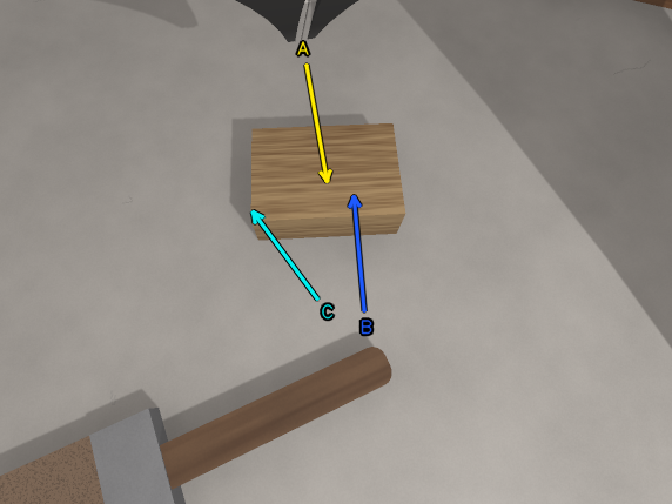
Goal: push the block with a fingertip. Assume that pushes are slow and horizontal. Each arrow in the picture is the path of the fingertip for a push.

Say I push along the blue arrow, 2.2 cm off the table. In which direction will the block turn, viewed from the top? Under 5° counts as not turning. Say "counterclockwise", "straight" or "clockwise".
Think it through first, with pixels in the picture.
The push goes from [364, 310] to [353, 196].
In the picture, it goes mostly up.
The center of mass is at [325, 182]. Projected to the push's height, it's at [325, 173].
The push's line passes right of the center of mass.
Pushing up, right of the center of mass, turns it counterclockwise.
Answer: counterclockwise
